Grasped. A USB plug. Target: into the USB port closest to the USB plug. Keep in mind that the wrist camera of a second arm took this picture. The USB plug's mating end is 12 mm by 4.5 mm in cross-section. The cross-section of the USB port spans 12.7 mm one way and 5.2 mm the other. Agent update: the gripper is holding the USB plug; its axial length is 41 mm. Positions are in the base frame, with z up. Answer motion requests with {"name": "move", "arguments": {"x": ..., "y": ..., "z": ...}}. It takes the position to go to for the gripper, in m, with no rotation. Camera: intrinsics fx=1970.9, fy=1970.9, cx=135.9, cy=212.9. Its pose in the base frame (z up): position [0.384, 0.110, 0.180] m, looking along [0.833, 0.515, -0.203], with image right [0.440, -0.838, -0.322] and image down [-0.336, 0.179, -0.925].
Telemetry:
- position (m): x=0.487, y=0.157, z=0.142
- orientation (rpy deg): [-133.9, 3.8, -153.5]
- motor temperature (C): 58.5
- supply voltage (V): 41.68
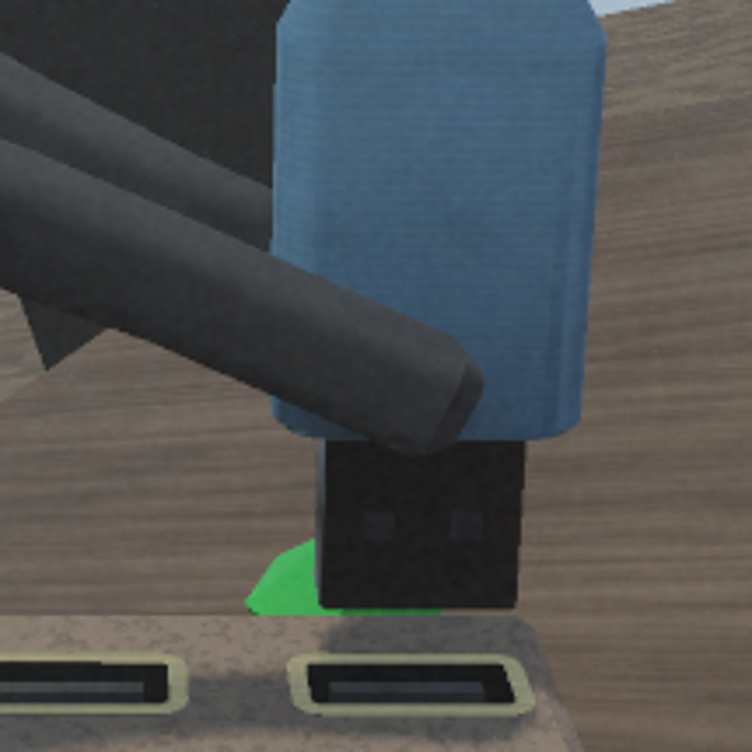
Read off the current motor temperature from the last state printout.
58.5 C
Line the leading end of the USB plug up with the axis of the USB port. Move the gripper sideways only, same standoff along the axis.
{"name": "move", "arguments": {"x": 0.487, "y": 0.157, "z": 0.142}}
